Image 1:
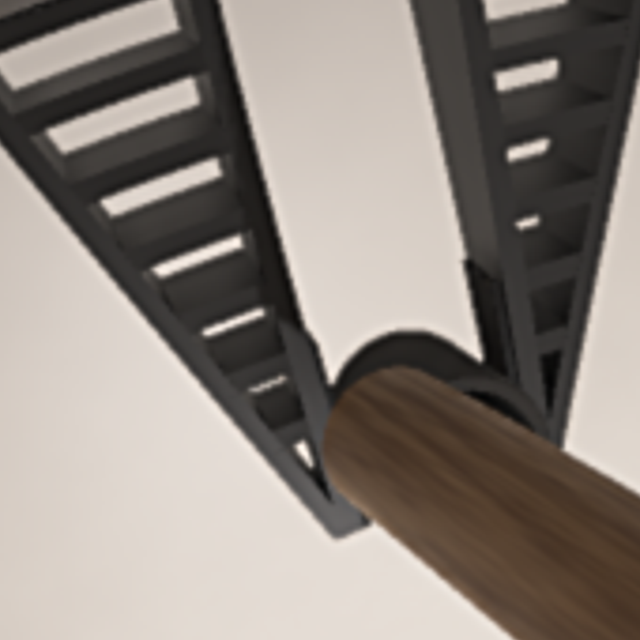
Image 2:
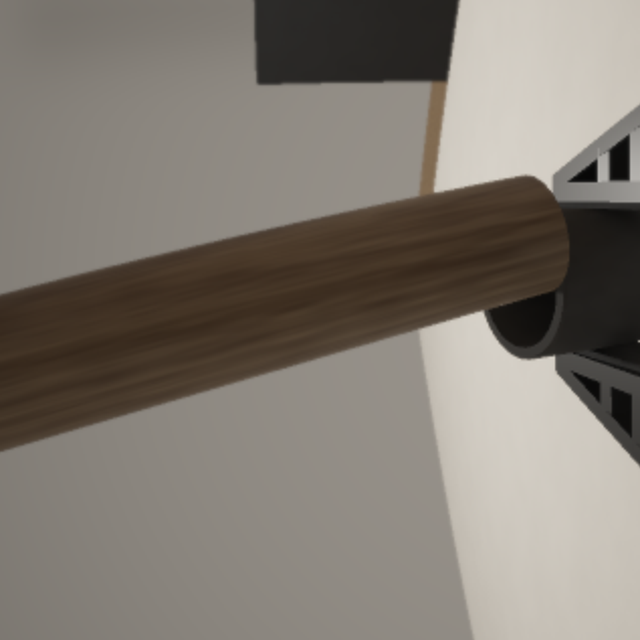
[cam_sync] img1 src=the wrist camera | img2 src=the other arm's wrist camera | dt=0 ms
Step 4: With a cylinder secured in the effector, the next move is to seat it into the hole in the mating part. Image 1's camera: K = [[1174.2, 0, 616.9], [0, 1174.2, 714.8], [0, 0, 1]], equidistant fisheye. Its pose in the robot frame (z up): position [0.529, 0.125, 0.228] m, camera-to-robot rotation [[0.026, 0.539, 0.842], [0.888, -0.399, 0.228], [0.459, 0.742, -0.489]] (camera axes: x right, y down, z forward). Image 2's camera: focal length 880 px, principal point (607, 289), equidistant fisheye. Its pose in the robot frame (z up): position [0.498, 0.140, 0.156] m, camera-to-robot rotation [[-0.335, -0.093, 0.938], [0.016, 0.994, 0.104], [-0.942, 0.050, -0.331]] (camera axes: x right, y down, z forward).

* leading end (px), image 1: (390, 438)
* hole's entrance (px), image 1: (466, 465)
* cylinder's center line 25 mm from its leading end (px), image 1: (488, 506)
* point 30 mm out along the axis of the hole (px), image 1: (552, 551)
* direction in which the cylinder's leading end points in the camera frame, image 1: [-0.57, -0.47, 0.68]
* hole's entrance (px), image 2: (518, 285)
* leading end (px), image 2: (534, 233)
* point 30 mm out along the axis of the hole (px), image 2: (349, 303)
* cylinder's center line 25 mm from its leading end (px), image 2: (385, 270)
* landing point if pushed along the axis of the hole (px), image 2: (547, 233)
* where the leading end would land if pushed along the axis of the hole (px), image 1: (385, 432)
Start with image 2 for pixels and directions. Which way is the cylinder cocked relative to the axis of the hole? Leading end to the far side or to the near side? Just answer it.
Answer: near side
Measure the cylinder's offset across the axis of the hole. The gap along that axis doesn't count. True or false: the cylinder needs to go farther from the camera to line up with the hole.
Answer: True
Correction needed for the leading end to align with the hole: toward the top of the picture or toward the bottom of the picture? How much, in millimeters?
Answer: down, 7.9 mm
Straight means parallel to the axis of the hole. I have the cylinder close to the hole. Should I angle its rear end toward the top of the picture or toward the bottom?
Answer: Top
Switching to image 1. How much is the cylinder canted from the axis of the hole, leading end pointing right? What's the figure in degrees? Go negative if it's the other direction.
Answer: -10
